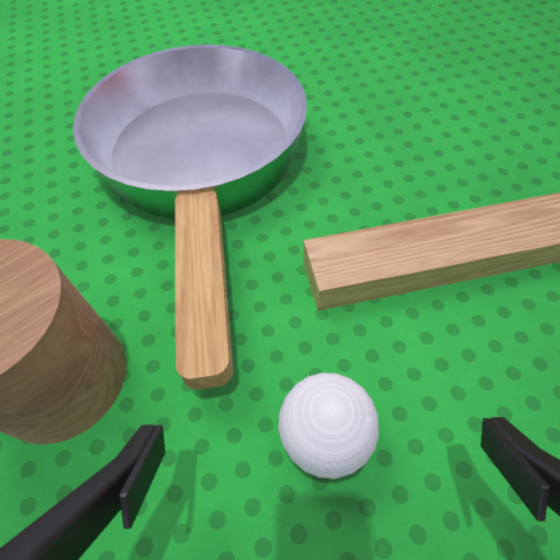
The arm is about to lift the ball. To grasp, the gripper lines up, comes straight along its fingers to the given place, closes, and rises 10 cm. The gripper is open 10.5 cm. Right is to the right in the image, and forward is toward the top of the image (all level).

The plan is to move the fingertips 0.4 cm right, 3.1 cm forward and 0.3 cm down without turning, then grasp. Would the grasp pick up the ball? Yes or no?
No
